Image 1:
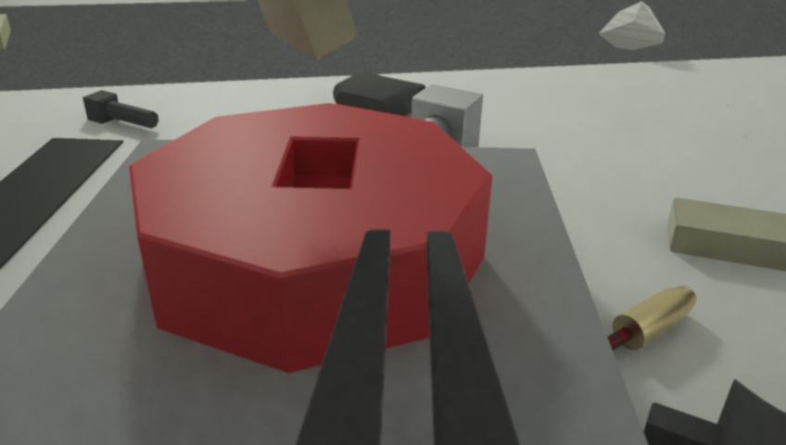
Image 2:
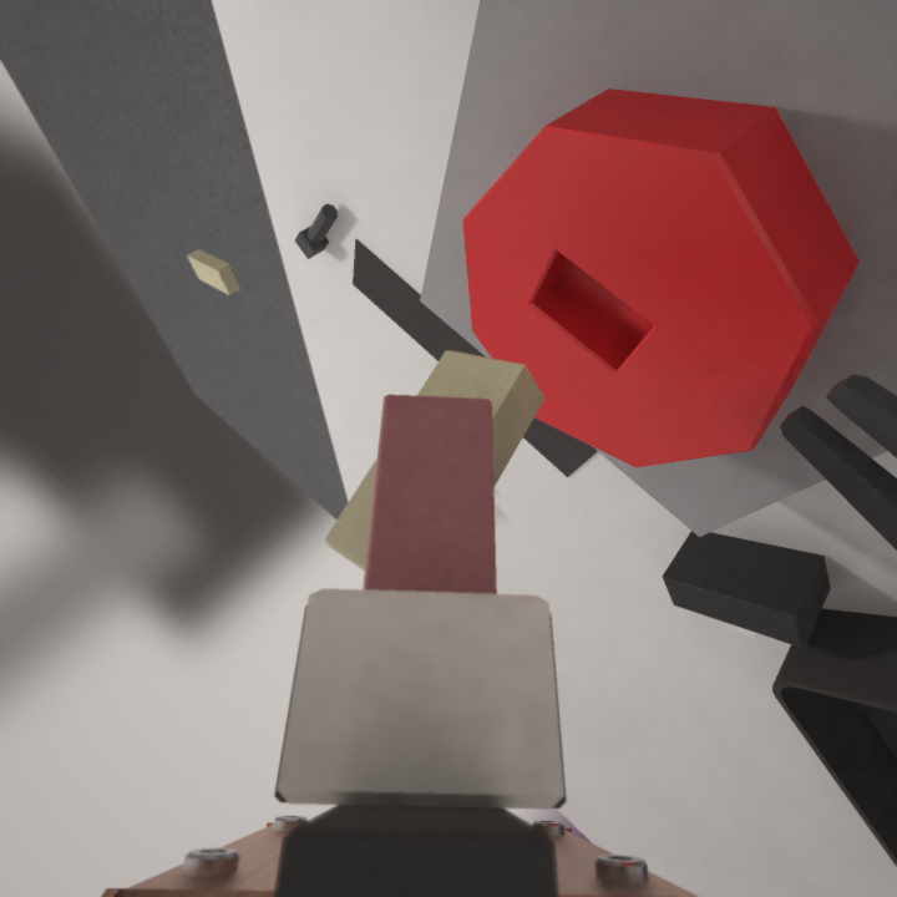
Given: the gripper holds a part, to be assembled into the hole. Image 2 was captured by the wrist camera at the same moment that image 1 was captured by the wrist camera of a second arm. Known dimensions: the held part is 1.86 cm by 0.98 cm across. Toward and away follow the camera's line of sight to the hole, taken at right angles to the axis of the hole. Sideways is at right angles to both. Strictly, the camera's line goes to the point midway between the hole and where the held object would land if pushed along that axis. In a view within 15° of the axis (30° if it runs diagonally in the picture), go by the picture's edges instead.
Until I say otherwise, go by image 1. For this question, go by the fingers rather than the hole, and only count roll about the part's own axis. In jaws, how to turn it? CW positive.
+28°
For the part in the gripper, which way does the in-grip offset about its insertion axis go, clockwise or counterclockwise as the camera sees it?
counterclockwise
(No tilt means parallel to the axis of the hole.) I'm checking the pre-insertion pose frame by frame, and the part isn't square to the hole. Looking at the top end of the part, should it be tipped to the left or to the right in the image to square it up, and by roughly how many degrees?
To the right, about 17°
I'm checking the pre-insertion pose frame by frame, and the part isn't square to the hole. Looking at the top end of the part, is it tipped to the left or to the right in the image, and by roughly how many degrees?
To the left, about 17°
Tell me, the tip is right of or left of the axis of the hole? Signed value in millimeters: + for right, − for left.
0.2
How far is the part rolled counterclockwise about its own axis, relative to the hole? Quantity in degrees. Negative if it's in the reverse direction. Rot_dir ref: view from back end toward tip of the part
37
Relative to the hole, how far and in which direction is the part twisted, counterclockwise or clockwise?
It's twisted 37° counterclockwise.
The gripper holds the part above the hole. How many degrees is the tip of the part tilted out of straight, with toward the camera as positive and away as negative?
-11°
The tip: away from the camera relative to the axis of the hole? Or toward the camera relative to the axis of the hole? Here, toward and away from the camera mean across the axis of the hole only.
Away
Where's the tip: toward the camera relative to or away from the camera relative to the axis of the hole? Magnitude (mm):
Away, 4.1 mm
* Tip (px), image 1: (314, 37)
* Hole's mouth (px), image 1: (318, 160)
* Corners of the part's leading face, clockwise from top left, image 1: (277, 36), (310, 17), (354, 38), (319, 59)
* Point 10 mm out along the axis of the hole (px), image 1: (316, 117)
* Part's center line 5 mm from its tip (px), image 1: (305, 14)
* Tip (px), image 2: (495, 371)
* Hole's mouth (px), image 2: (586, 314)
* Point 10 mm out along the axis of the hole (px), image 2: (559, 340)
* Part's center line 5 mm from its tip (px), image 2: (482, 392)
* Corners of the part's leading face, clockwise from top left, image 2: (451, 350), (524, 364), (542, 392), (471, 376)
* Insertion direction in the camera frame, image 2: [0.65, -0.61, 0.45]
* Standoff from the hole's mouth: 25.5 mm
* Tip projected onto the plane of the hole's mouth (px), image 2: (571, 303)
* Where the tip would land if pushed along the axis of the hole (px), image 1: (319, 152)
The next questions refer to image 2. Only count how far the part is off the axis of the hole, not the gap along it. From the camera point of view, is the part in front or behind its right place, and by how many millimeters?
Behind, 1.2 mm
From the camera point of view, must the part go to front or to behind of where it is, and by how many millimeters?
To front, 1.2 mm
